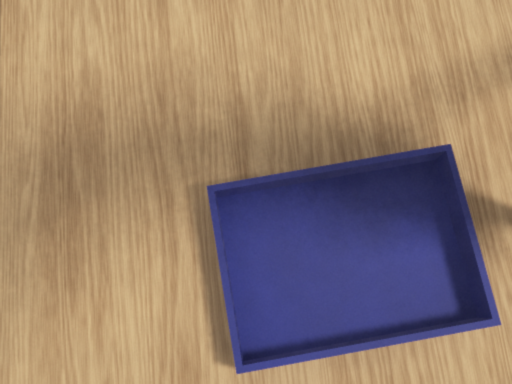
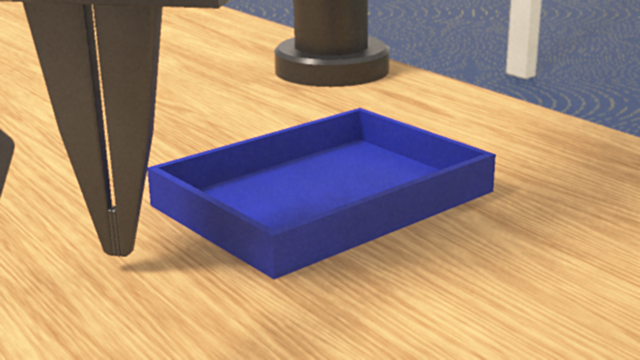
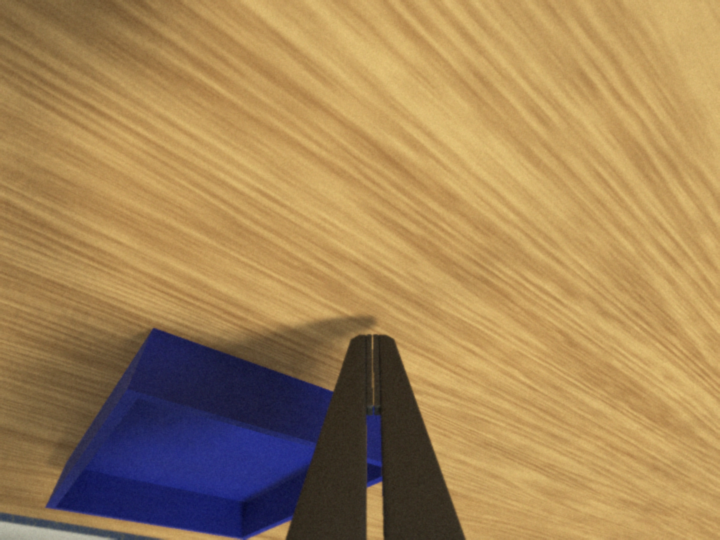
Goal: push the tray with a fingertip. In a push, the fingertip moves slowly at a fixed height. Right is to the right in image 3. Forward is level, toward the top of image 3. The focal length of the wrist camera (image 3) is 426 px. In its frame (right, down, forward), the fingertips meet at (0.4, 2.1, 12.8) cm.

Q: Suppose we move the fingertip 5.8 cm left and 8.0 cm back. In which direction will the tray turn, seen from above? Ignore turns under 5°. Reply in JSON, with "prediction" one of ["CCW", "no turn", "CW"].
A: {"prediction": "no turn"}
